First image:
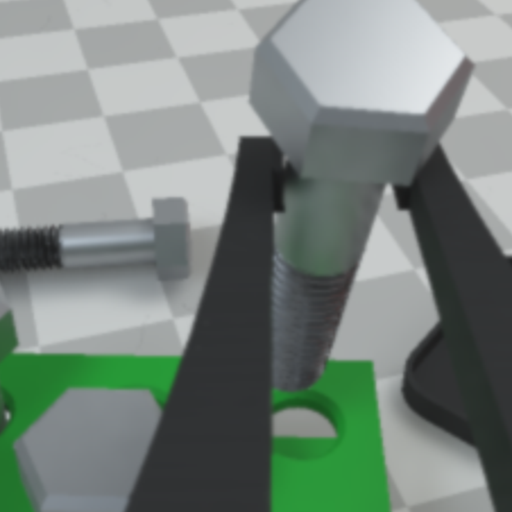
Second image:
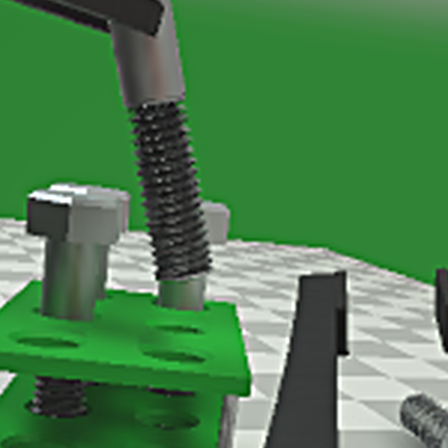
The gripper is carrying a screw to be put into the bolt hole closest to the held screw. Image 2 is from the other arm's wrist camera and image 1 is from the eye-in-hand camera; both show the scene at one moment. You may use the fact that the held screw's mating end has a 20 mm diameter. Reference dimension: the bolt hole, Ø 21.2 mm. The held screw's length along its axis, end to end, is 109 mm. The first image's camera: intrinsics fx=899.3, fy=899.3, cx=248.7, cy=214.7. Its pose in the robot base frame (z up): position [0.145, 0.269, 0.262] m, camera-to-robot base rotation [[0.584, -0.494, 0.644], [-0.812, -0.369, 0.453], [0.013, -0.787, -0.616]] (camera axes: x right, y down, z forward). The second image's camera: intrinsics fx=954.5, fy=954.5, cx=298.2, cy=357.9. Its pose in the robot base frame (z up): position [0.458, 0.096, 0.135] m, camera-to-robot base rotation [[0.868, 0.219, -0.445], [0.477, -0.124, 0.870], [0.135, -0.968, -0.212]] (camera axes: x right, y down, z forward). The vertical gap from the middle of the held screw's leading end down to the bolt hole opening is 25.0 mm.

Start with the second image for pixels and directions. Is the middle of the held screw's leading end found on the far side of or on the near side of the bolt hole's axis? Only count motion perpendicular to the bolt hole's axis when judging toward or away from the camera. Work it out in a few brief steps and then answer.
The second image: tip at (185, 275), bolt hole at (175, 352)
The first image: tip at (288, 359), bolt hole at (299, 423)
Let g be the gap along the axis, d the offset away from the second image's camera, and s the offset to the right in the second image
s ≈ 0.3 mm
In the second image it looks 25.3 mm out along the axis: 0.98 g + 0.22 d = 25.3
In the first image it looks -4.2 mm across the axis (right is positive): -1.0 d - 0.08 s = -4.2
Solving: g = 24.9 mm, d = 4.2 mm
Answer: Far side
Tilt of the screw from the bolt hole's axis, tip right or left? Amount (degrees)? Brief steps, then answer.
Tip at (185, 275)
50 mm back along its center line: (158, 119)
If it were straight, that would be at (202, 118)
The difference has a component of 44.0 px left
At about 3.25 px/mm, that's 44.0 / 3.25 = 13.5 mm
Its tail end leans asin(13.5 / 50) = 16° that way, so its tip points right
Answer: 16° right
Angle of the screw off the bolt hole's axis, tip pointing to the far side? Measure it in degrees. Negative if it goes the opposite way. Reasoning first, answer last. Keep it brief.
If it were straight, the screw would be seen about 82° from end-on
It's seen about 78° from end-on
Its tail end leans 82 - 78 = 4° to the near side, so its tip points to the far side
Answer: +4
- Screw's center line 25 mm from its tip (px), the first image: (300, 310)
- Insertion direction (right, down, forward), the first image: [-0.01, 0.79, 0.62]
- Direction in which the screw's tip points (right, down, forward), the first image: [-0.08, 0.59, 0.81]
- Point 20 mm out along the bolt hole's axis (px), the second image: (182, 292)
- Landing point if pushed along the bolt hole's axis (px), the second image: (176, 350)
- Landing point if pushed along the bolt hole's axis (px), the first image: (284, 421)
